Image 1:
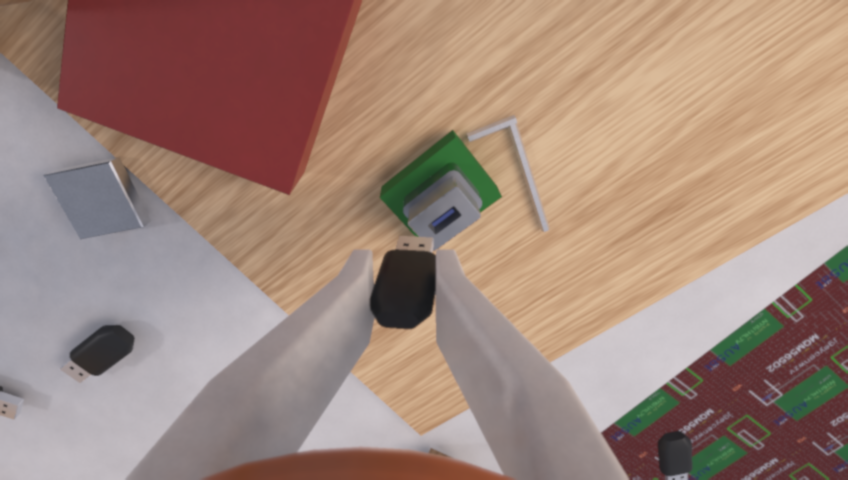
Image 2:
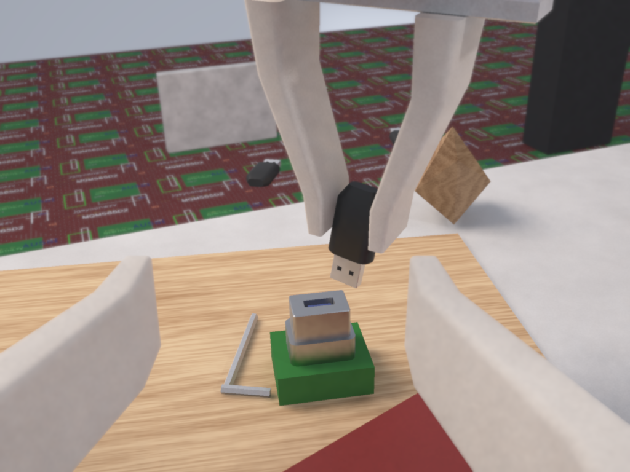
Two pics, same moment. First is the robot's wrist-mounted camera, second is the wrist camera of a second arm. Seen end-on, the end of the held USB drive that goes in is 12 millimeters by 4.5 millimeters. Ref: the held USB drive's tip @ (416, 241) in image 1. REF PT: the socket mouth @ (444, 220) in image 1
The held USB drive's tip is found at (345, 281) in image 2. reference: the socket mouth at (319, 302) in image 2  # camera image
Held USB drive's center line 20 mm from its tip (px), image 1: (408, 275)
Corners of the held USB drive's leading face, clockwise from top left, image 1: (399, 235), (433, 237), (433, 248), (399, 246)
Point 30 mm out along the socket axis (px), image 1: (450, 259)
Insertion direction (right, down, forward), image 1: [-0.03, -0.43, 0.90]
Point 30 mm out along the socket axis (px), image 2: (317, 237)
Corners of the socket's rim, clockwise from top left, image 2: (302, 300), (333, 297), (335, 304), (304, 307)
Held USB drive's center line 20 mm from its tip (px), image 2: (354, 236)
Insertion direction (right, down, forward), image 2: [0.02, 0.88, 0.47]
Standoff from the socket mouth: 11.8 mm
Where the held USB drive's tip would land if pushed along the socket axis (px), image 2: (345, 305)
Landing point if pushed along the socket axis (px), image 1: (416, 227)
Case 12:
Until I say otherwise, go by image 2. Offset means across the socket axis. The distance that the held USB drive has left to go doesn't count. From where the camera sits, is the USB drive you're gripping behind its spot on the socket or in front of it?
In front
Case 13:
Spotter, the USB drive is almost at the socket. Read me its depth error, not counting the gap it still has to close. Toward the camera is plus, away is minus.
+2.7 mm
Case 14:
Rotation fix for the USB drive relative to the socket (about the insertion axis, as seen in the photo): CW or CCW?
CCW
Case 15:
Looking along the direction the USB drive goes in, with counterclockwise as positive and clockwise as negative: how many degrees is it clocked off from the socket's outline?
-39°
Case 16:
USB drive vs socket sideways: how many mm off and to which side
10.7 mm, right
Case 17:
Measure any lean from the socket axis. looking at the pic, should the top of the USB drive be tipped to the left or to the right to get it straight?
left
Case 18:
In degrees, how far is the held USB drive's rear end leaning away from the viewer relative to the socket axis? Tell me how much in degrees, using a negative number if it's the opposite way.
2
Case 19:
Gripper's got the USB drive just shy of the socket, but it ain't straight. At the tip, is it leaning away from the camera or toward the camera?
Toward
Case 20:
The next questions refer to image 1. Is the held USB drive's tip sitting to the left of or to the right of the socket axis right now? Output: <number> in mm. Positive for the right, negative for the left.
-10.8
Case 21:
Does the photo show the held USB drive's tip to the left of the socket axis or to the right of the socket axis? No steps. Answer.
Left
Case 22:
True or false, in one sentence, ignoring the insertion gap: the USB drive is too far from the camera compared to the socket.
True, it is too far from the camera.
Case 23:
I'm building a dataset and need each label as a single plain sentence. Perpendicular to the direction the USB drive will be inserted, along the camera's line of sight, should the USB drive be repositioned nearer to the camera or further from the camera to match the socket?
It should be repositioned nearer to the camera.
